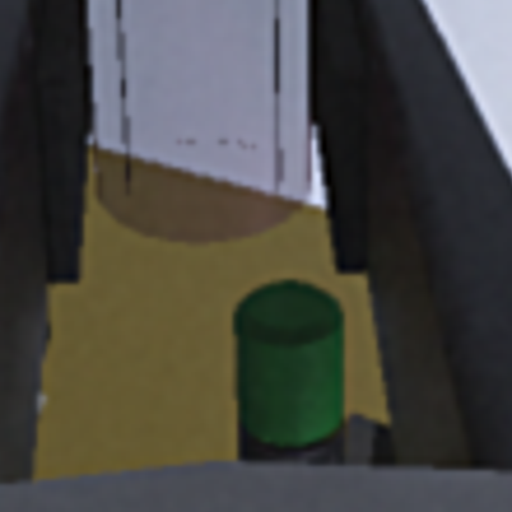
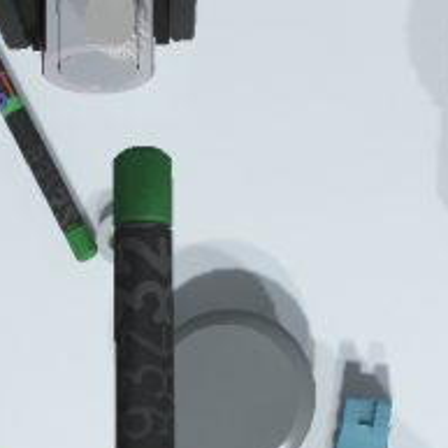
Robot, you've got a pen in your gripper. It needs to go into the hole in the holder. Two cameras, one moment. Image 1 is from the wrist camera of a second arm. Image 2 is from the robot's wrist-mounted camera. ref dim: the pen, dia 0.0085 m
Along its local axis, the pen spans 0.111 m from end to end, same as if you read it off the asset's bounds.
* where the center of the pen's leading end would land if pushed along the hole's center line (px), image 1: (286, 173)
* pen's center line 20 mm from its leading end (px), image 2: (143, 294)
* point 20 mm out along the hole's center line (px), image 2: (99, 211)
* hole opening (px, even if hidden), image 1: (203, 182)
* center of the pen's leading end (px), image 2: (142, 154)
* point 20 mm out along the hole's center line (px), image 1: (212, 398)
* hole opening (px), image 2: (98, 70)
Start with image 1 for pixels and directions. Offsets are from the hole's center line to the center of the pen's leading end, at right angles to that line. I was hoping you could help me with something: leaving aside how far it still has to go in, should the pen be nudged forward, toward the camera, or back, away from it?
forward
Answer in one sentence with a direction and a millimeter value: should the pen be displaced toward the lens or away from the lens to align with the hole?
It should be displaced 1.0 mm toward the lens.
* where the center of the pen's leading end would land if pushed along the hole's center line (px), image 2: (141, 71)
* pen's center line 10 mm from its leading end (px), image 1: (290, 408)
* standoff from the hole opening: 11.8 mm
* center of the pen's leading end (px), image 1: (288, 303)
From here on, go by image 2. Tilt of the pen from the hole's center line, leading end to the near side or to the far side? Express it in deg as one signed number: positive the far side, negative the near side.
+1
